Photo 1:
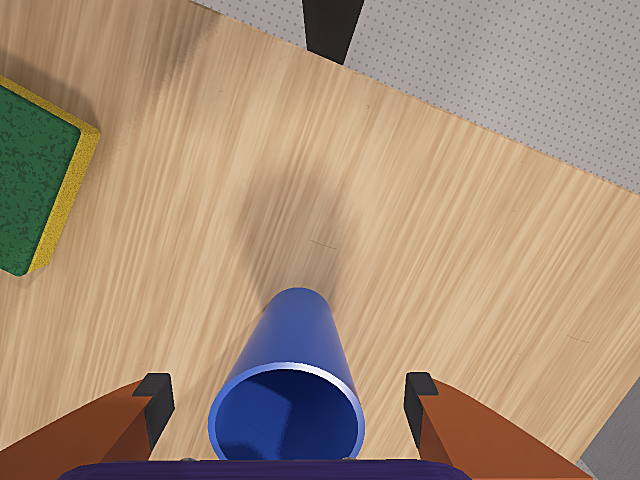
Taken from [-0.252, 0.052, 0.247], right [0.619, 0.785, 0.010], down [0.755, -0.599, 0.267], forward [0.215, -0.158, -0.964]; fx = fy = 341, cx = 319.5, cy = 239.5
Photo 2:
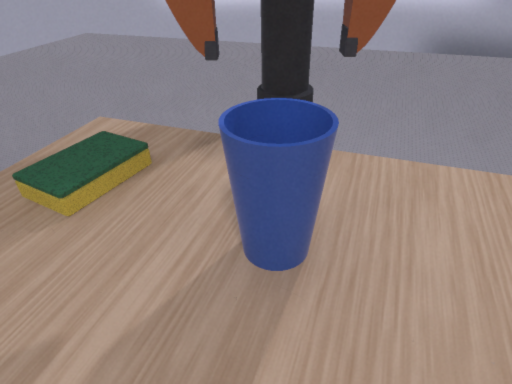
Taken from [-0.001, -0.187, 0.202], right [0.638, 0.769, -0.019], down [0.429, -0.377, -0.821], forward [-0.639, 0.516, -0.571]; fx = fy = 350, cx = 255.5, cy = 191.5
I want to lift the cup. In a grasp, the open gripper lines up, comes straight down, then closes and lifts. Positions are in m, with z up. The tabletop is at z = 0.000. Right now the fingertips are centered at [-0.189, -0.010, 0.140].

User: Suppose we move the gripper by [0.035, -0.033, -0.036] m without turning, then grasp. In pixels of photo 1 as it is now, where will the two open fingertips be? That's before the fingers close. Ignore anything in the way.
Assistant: [204, 422] and [372, 421]

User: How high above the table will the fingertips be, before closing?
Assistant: 0.104 m

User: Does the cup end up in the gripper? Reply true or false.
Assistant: true

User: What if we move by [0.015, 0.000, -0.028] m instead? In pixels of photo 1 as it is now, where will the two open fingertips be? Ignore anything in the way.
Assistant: [220, 370] and [407, 370]

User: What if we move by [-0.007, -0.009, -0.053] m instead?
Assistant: [191, 321] and [356, 321]
